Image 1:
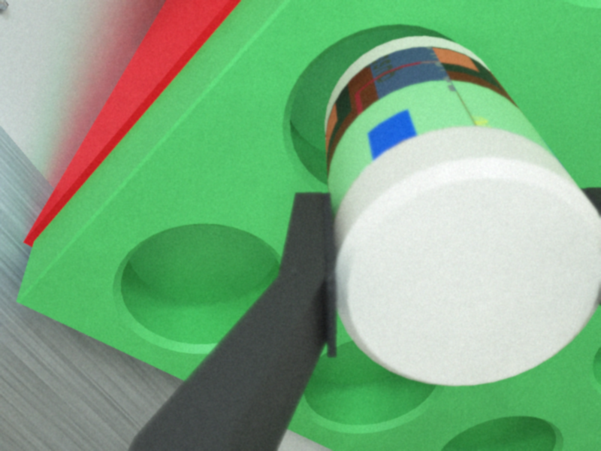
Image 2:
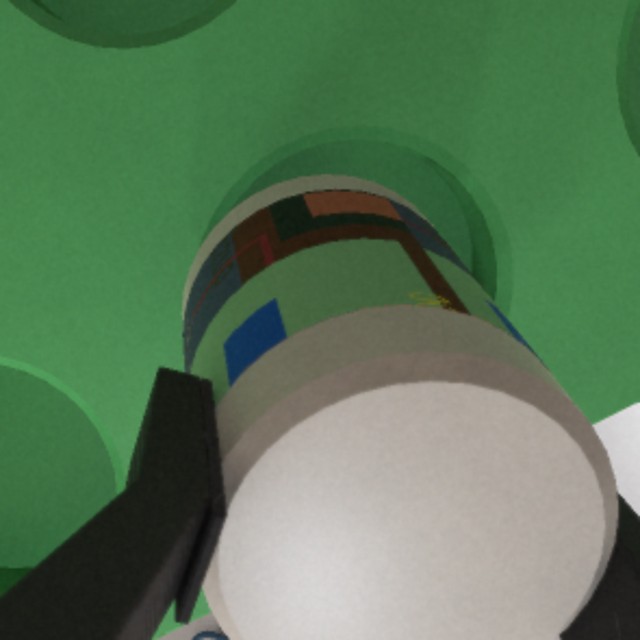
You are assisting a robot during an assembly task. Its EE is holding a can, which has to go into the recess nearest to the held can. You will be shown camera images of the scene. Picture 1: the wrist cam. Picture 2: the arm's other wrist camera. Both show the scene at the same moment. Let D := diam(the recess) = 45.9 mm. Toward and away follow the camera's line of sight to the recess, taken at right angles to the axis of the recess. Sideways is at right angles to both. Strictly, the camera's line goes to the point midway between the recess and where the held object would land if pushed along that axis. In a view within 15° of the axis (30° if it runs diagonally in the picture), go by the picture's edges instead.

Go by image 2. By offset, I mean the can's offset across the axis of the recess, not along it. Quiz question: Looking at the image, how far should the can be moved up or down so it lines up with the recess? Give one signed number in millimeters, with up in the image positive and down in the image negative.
+1.4 mm

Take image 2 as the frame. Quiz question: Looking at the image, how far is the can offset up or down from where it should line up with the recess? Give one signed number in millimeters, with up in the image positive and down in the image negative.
-1.4 mm

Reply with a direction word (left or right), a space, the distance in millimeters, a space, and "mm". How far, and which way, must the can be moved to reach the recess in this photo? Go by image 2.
right 5.9 mm

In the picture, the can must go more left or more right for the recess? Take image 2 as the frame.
More right

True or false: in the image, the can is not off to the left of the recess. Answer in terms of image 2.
False

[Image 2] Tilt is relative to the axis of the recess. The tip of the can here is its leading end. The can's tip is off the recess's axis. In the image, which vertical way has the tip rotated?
Up

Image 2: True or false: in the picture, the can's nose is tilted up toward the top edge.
True

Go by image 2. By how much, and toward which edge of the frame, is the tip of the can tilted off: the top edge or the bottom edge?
10° toward the top edge

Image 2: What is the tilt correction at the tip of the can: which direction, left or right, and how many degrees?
Right, 4°
